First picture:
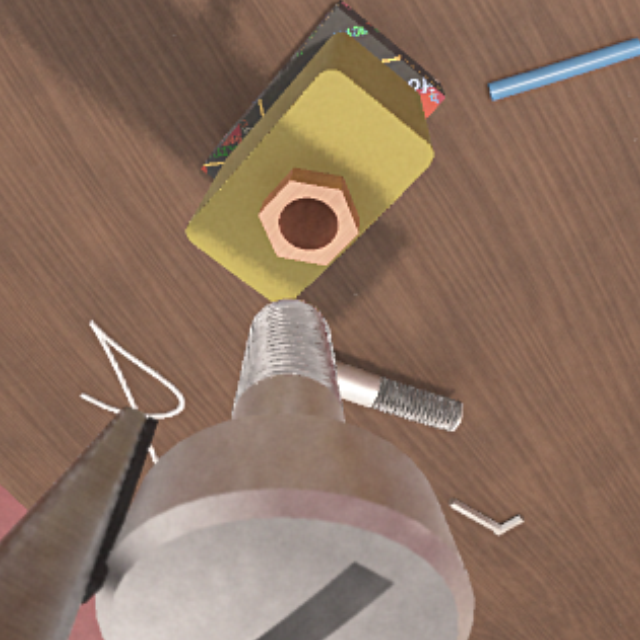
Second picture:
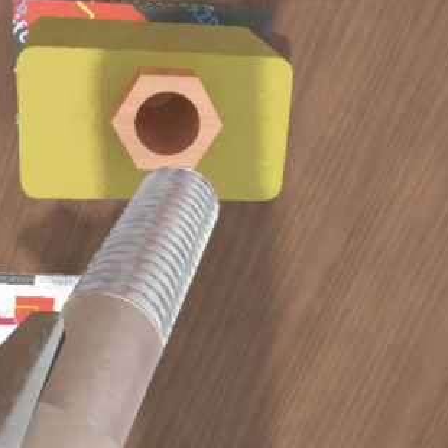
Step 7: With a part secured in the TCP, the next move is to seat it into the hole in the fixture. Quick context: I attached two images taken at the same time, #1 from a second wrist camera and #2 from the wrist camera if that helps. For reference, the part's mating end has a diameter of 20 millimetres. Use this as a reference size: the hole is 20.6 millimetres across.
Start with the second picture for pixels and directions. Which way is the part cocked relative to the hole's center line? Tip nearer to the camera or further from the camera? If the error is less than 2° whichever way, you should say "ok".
ok
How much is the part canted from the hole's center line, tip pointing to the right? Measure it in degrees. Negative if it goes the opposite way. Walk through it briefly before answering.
Tip at (179, 201)
50 mm back along its center line: (113, 326)
If it were straight, that would be at (210, 302)
The difference has a component of 100.3 px to the left
At about 5.66 px/mm, that's 100.3 / 5.66 = 17.7 mm
Its tail end leans asin(17.7 / 50) = 21° that way, so its tip points to the right
Final answer: 21
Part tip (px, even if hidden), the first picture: (290, 333)
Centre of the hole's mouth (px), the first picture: (308, 224)
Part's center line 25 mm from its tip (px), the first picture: (289, 368)
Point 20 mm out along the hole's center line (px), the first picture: (302, 253)
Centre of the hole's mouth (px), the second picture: (167, 123)
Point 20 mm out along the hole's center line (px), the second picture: (174, 142)
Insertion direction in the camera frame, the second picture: [-0.19, -0.38, 0.90]
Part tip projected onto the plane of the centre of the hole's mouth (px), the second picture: (155, 125)
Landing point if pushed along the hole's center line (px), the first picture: (314, 216)
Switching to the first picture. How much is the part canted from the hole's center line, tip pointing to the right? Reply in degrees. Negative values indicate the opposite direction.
-3
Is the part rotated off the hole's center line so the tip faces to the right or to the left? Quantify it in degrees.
Left, 3°
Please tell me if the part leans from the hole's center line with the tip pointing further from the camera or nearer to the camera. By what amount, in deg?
Further, 21°
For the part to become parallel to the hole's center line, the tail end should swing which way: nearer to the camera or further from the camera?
Further
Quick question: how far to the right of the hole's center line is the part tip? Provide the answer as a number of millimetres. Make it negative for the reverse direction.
1.4
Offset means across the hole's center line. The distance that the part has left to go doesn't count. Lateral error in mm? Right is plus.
1.4 mm
